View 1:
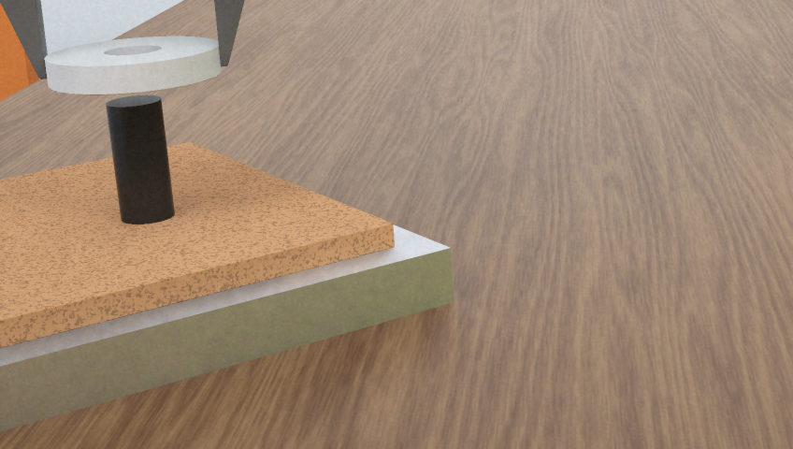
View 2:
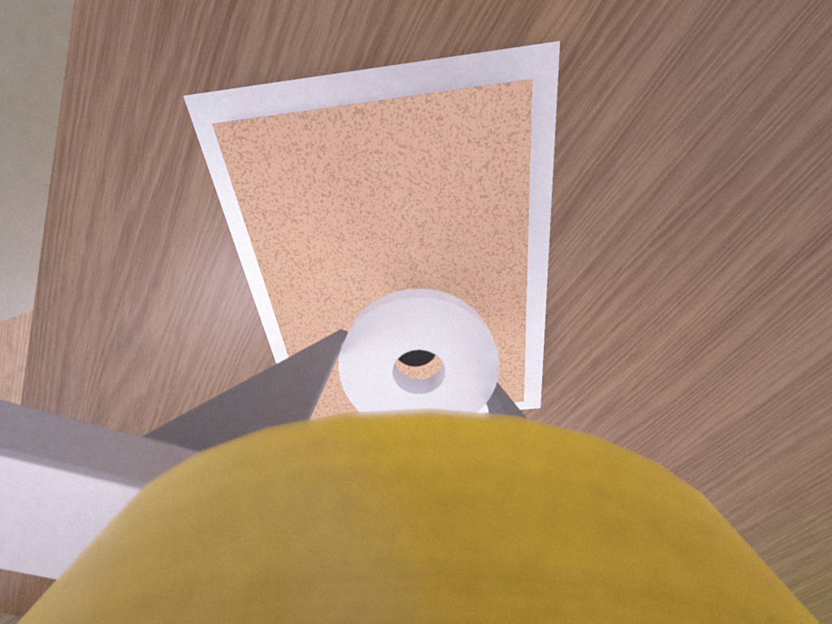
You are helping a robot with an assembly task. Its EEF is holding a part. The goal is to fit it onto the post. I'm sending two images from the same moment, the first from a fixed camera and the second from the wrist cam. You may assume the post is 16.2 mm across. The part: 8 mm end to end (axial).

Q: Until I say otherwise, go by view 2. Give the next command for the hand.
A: Shift the part 1.5 mm left. Then push it straight on.
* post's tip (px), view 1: [133, 100]
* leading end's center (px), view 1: [135, 78]
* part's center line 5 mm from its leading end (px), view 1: [134, 61]
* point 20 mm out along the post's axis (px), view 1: [124, 33]
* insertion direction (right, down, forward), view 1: [0.07, 0.95, 0.29]
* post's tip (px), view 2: [415, 347]
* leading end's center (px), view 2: [418, 358]
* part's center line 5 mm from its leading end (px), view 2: [418, 367]
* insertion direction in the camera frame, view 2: [0.01, -0.40, 0.92]
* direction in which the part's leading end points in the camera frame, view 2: [0.00, -0.39, 0.92]
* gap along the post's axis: 6.7 mm
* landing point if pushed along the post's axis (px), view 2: [419, 348]
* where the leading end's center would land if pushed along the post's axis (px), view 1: [138, 100]
